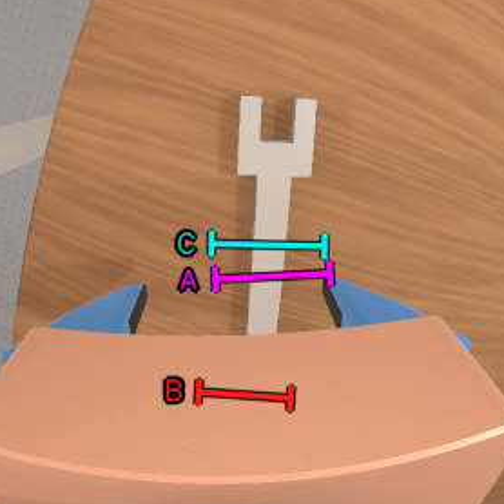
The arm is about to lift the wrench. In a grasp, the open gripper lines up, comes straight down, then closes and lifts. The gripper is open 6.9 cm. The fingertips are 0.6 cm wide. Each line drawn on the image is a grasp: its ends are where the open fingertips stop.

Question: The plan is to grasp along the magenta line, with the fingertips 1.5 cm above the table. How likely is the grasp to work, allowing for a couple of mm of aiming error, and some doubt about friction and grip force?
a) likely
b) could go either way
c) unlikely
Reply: c
